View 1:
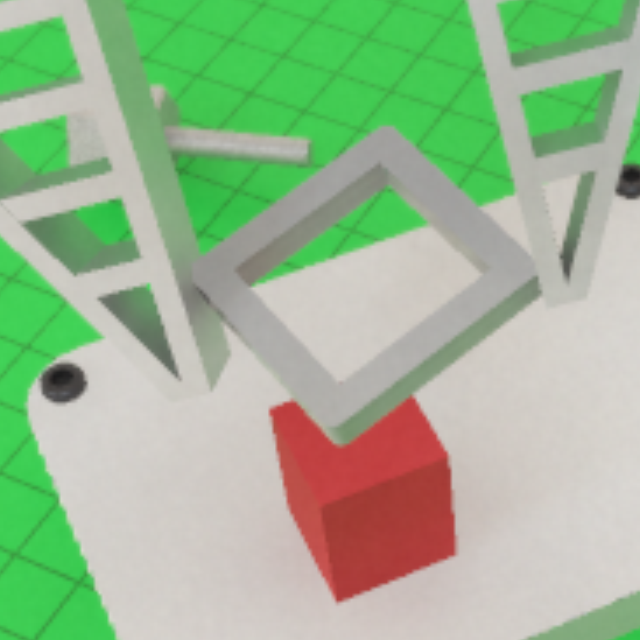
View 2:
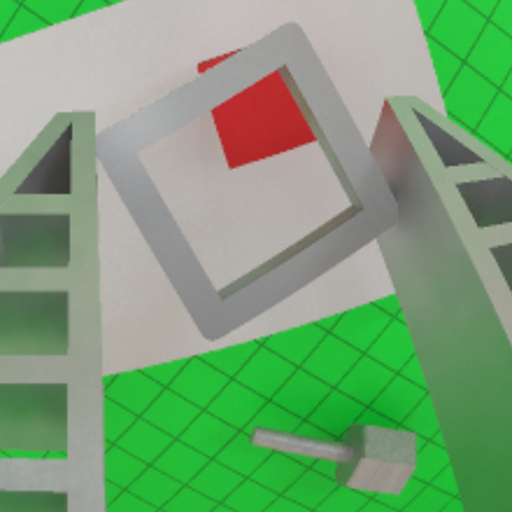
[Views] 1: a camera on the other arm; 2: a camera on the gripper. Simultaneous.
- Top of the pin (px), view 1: (358, 432)
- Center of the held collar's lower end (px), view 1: (369, 290)
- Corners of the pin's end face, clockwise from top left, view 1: (268, 408), (393, 362), (449, 456), (319, 506)
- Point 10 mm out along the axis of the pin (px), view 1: (349, 372)
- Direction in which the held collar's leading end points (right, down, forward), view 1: [0.16, 0.49, 0.86]
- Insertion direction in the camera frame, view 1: [0.01, 0.63, 0.78]
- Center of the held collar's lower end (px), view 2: (247, 180)
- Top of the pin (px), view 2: (264, 102)
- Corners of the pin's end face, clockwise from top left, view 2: (196, 67), (299, 33), (330, 135), (229, 169)
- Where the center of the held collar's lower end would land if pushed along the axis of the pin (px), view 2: (241, 159)
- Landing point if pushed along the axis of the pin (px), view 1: (379, 373)
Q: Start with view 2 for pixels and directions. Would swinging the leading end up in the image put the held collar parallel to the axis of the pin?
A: Yes
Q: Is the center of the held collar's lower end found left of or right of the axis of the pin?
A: Left
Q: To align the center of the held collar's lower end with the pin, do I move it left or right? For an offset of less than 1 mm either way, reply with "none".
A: Right
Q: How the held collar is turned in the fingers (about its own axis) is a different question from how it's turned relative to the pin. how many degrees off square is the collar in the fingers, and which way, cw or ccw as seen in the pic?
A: 28° ccw
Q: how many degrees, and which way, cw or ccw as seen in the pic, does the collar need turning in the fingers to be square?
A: 28° cw
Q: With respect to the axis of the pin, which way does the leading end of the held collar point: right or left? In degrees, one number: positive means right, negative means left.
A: -10
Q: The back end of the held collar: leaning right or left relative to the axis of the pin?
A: Right
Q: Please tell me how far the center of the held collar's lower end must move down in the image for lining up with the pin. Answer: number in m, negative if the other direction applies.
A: -0.008
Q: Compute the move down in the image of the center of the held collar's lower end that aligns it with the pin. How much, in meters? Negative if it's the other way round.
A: -0.008
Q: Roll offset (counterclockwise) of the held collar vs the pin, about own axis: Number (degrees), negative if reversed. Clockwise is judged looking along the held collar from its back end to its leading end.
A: 12
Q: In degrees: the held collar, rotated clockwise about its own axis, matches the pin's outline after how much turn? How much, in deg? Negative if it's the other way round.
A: 12
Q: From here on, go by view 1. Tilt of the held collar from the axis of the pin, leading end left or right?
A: Right
